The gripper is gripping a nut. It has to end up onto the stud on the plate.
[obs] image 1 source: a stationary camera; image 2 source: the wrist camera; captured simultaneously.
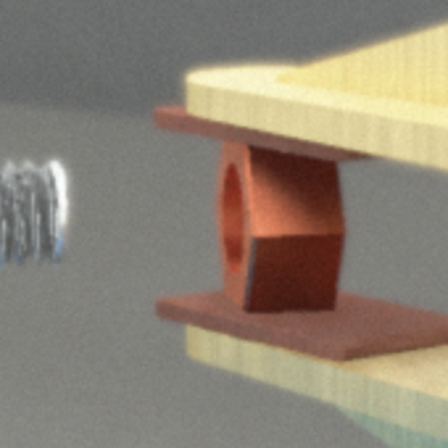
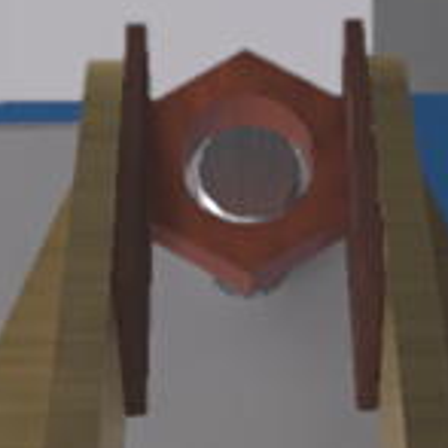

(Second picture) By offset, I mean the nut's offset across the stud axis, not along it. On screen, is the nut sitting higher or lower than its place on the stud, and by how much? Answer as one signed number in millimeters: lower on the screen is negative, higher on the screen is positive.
-4.3 mm
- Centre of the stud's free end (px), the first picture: (60,213)
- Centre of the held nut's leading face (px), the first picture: (233,219)
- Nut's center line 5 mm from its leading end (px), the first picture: (300,217)
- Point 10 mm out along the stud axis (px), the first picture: (195,210)
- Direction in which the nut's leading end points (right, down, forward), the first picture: [-0.94, 0.04, -0.33]
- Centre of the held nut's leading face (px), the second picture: (248,185)
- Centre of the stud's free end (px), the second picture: (247,170)
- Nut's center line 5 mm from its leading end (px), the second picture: (247,165)
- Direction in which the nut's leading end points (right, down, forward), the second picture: [-0.02, 0.37, 0.93]
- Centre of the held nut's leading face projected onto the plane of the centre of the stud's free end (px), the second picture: (248,228)
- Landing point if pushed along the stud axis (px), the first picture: (68,223)
